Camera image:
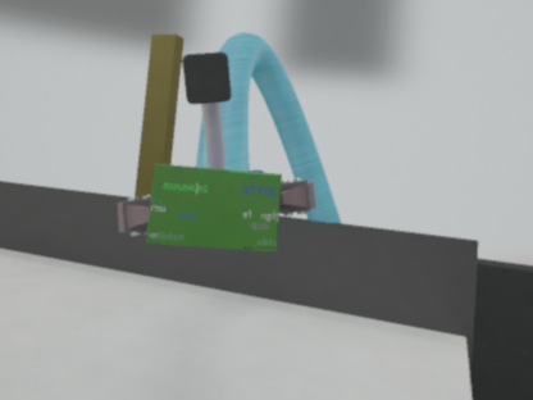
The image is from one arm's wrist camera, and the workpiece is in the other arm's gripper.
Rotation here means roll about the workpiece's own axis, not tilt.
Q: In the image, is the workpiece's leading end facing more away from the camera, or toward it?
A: Toward
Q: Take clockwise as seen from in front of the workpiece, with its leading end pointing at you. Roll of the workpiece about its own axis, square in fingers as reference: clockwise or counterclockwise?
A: Clockwise
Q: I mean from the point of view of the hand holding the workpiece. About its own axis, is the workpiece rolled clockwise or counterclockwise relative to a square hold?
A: Counterclockwise
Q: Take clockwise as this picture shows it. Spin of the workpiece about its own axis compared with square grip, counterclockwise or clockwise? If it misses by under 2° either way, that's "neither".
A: Clockwise
